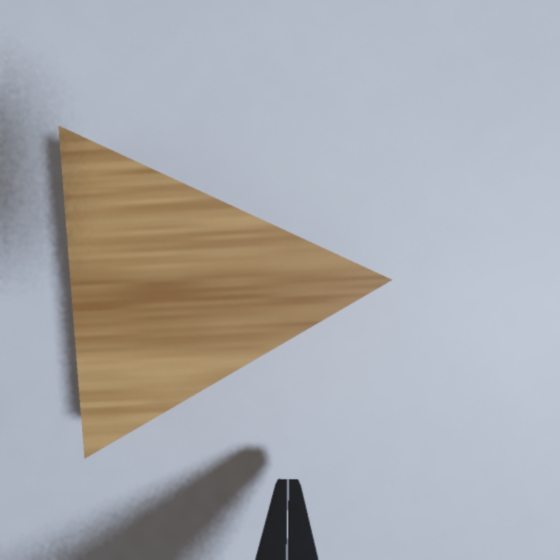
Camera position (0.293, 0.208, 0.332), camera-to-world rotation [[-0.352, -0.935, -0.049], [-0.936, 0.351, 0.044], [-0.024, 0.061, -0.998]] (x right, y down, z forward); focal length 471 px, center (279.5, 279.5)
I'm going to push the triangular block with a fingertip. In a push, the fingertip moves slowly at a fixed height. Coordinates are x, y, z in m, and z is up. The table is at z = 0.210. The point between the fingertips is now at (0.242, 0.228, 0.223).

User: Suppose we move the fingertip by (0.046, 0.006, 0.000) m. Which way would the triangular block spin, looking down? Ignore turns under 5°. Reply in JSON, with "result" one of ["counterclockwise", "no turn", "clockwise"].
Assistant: {"result": "no turn"}
